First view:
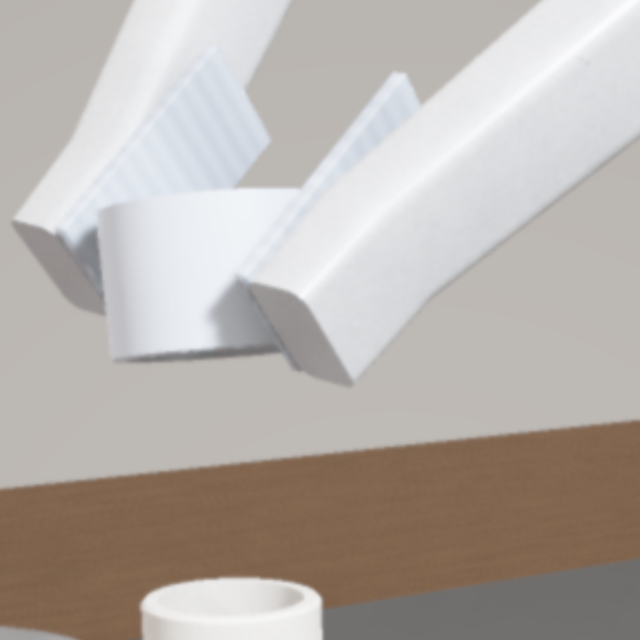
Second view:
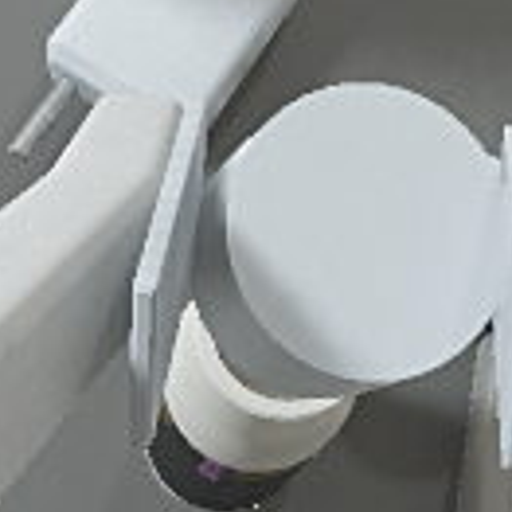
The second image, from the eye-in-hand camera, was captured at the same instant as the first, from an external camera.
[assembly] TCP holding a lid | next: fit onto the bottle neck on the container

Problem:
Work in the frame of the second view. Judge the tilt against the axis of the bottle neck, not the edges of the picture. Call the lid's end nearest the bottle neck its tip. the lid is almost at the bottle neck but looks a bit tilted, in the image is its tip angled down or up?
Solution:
its tip is angled up.

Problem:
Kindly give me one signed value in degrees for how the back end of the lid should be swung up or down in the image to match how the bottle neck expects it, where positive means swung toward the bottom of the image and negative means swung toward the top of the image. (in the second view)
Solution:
-3.5°

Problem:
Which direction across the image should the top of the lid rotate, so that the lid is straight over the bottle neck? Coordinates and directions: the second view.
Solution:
Left

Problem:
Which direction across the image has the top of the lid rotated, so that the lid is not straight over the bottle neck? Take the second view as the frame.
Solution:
Right

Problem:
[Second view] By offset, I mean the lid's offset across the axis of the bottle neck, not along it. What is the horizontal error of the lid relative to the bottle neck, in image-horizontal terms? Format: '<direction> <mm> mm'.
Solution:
left 1 mm

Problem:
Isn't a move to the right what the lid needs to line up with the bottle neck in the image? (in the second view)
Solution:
Yes

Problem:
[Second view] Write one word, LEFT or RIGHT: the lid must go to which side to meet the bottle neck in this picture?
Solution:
RIGHT
